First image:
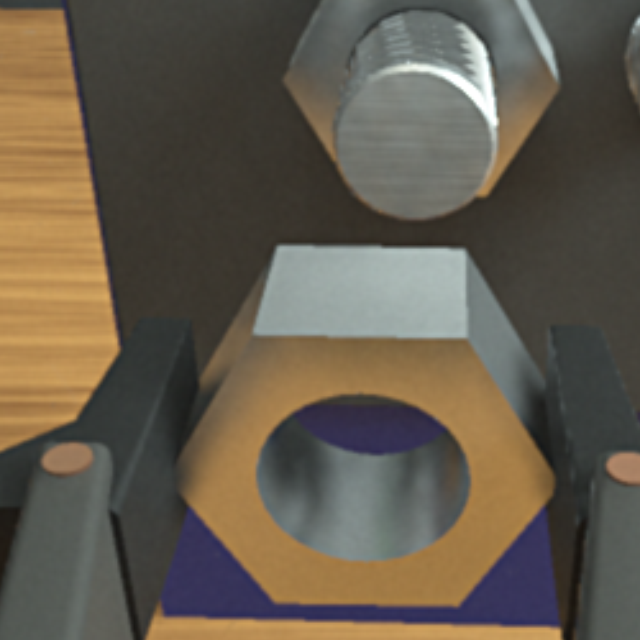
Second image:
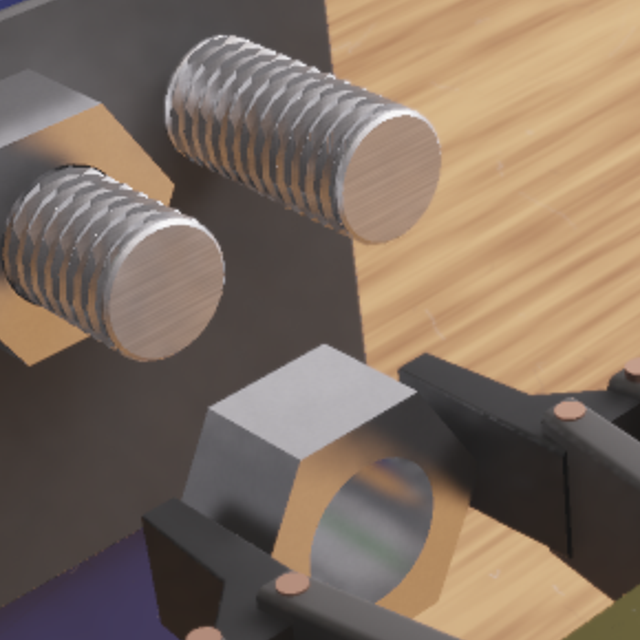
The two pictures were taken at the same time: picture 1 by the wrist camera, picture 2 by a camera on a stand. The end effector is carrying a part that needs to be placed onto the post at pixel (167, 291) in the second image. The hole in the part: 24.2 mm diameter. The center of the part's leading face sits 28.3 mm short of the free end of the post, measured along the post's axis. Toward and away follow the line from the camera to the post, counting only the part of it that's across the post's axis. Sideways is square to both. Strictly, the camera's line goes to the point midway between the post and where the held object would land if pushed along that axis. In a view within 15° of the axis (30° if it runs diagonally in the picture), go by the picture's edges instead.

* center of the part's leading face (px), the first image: (374, 380)
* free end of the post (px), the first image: (414, 147)
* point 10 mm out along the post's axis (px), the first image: (411, 175)
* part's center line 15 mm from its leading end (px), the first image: (366, 452)
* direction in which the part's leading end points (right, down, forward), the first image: [0.00, -0.54, 0.84]
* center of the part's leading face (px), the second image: (281, 481)
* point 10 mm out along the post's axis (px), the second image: (208, 313)
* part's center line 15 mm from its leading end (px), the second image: (348, 520)
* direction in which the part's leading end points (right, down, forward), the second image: [-0.71, -0.37, 0.59]
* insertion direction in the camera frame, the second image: [-0.70, -0.38, 0.60]
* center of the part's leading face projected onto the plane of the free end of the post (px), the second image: (166, 413)
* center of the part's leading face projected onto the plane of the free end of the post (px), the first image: (387, 275)

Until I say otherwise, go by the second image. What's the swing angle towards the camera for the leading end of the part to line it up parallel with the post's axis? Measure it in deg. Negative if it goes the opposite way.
-1

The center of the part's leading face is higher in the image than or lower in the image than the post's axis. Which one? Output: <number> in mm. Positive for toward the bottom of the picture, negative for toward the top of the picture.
16.6

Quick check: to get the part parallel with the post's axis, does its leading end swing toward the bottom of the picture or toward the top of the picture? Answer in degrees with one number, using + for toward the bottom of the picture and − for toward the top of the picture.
0

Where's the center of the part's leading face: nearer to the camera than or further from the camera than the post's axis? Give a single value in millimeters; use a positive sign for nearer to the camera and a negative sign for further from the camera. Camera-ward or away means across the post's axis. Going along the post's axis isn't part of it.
-12.7

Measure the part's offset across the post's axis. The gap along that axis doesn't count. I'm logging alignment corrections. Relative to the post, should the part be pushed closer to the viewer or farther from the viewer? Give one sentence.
It should be pushed closer to the viewer.
